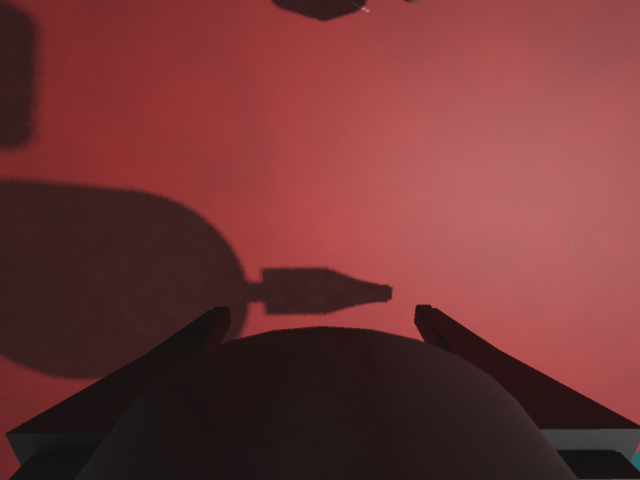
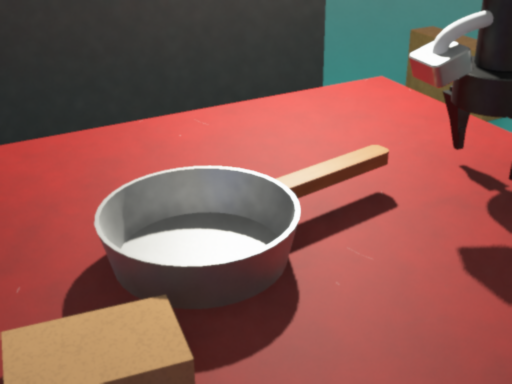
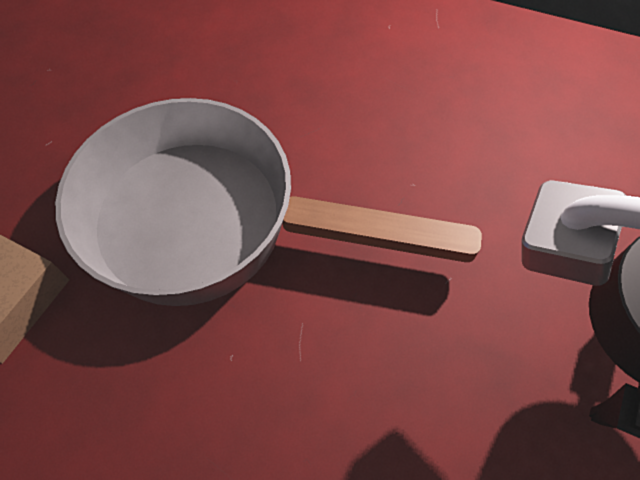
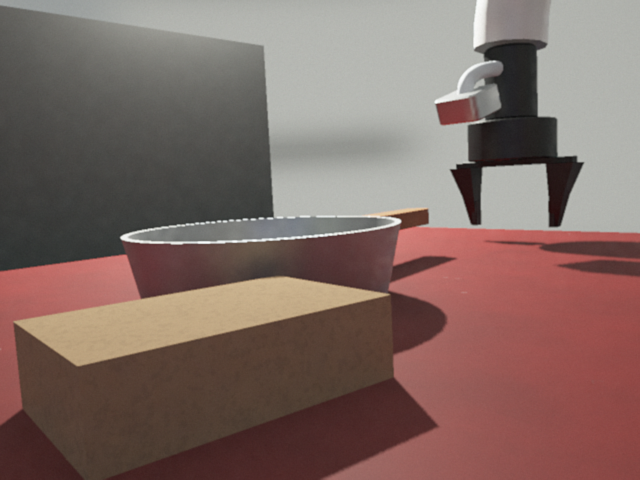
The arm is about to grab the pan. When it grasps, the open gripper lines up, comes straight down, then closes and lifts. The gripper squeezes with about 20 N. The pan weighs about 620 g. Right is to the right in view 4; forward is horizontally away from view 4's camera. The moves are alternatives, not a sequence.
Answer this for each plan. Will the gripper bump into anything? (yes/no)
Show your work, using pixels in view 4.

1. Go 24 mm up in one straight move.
Path of the gripper's tip: (513, 226) to (512, 201)
Height above the table: 17 mm to 41 mm
Nothing is in the way.
Answer: no

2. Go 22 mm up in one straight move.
Path of the gripper's tip: (513, 226) to (512, 203)
Height above the table: 17 mm to 38 mm
Nothing is in the way.
Answer: no
